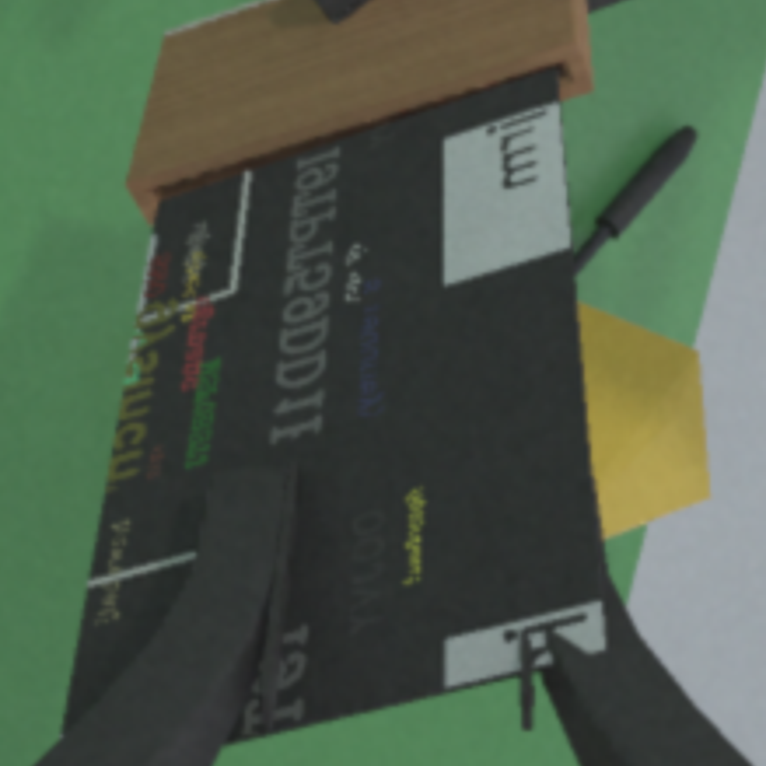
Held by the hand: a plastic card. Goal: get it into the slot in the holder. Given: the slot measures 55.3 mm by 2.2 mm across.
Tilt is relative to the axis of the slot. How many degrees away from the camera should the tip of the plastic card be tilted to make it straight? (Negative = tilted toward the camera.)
2°
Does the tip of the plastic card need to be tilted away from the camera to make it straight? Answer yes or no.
yes
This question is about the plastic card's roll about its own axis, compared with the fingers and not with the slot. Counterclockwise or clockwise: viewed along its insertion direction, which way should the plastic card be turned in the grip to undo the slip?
It should be turned clockwise in the grip.
